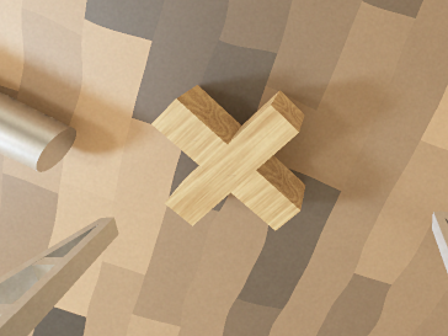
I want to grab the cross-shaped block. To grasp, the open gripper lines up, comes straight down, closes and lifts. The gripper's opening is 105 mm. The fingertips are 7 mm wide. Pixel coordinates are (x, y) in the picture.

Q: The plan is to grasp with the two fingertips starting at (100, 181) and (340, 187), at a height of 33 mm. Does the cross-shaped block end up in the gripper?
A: No
